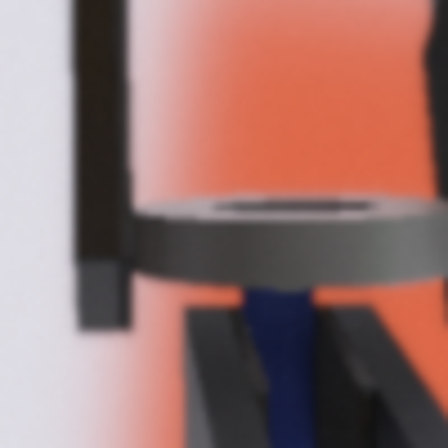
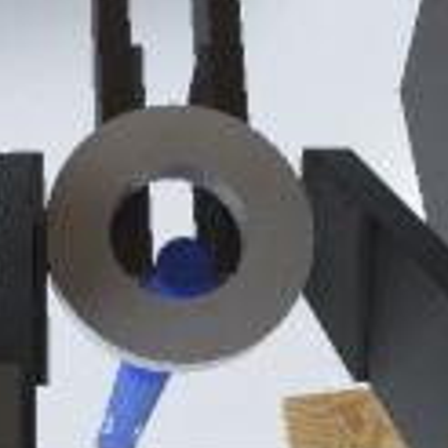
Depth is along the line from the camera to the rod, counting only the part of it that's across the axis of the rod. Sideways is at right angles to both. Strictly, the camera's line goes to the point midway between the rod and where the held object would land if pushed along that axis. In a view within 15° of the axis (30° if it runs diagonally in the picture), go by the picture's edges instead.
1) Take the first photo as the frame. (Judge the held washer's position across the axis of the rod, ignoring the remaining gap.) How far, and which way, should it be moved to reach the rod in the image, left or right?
2 mm left

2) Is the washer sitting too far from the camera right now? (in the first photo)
No

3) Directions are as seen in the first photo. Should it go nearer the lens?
No

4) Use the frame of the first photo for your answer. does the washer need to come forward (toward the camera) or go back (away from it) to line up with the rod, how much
back, 2 mm
